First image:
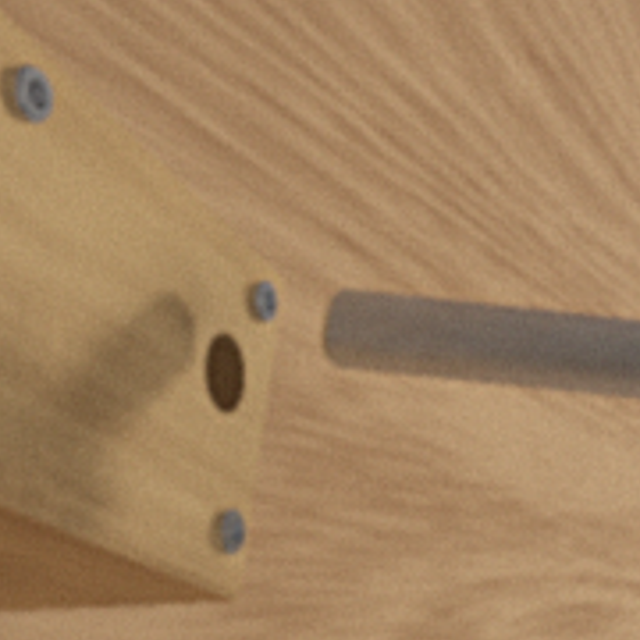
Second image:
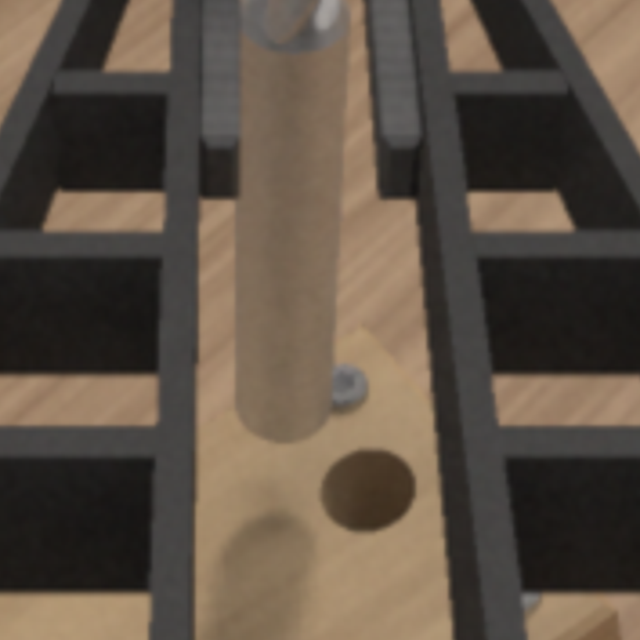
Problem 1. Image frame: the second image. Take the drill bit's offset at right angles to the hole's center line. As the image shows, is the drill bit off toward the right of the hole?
No
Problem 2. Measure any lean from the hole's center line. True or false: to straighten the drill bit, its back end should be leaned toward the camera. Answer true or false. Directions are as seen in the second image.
false
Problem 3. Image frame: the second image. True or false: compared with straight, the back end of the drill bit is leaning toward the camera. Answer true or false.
true
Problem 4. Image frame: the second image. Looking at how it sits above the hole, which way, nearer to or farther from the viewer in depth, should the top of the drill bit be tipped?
Away from the viewer
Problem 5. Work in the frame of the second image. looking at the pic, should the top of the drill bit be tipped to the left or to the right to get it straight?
left
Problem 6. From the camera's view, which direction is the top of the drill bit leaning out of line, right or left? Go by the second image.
Right
